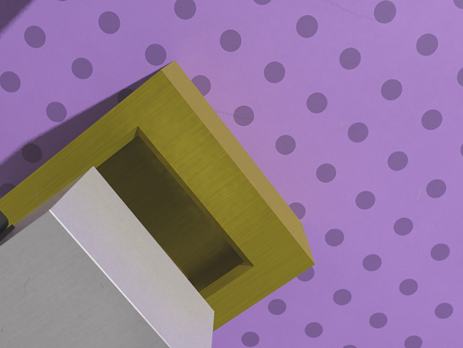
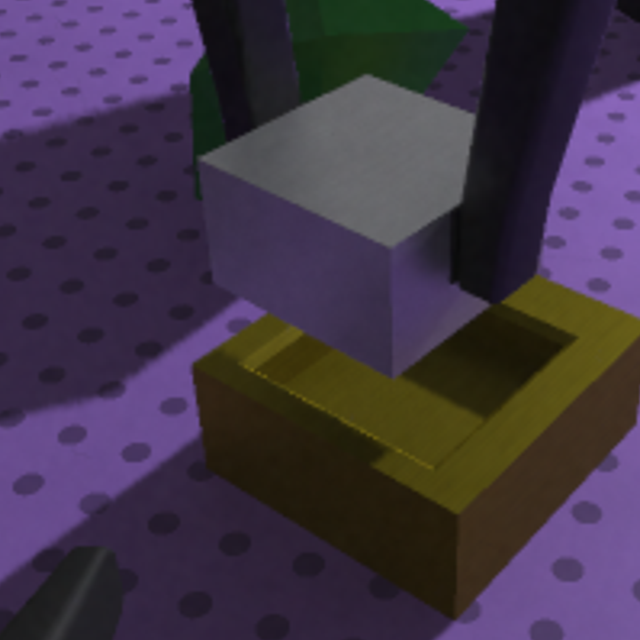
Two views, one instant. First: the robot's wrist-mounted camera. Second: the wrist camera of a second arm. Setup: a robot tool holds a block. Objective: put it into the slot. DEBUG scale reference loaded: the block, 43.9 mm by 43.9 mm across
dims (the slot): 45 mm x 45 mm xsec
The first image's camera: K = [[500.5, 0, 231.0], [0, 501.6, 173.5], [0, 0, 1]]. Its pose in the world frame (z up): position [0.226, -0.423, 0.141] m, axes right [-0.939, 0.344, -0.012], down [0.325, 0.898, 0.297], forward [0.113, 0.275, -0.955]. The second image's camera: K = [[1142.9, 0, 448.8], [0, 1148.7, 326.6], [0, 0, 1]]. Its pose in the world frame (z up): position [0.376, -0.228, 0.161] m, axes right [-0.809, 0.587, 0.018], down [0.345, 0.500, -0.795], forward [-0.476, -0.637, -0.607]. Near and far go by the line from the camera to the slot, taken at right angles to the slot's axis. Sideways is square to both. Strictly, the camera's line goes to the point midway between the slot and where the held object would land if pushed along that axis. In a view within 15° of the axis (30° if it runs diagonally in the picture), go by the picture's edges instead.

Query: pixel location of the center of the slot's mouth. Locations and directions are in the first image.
[128, 250]
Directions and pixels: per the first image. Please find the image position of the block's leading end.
[83, 291]
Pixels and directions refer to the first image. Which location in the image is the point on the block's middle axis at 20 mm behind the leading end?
[52, 345]
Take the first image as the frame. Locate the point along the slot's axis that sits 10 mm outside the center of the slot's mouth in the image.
[119, 267]
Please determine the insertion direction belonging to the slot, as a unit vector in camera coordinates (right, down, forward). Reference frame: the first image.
[0.01, -0.30, 0.95]
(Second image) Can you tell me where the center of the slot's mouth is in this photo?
[411, 350]
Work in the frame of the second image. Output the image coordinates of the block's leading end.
[380, 274]
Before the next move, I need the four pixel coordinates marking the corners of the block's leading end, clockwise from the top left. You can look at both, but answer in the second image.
[213, 283], [369, 190], [541, 265], [392, 379]
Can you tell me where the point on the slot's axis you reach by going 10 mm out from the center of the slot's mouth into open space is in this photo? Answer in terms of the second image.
[411, 310]
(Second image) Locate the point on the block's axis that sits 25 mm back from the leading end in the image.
[377, 156]
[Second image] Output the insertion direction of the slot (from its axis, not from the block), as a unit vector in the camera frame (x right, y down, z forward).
[-0.02, 0.79, 0.61]
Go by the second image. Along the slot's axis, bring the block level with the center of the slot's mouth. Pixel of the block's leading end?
[381, 357]
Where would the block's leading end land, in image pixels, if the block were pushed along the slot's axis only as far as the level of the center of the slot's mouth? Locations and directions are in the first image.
[104, 253]
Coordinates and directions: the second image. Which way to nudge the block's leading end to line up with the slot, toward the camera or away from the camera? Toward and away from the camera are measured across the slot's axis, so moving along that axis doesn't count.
Away
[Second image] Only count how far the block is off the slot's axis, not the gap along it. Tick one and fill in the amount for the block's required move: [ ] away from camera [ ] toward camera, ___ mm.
Away from camera, 2.3 mm
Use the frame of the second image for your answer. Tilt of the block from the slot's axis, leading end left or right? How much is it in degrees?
0°
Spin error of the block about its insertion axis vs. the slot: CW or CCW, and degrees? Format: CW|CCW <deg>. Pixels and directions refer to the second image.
CW 2
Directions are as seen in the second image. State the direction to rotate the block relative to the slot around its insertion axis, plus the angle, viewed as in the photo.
counterclockwise, 2°
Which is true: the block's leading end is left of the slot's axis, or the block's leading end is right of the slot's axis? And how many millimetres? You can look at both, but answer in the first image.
Left, 5.2 mm
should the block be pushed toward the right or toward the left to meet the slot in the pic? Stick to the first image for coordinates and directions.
toward the right
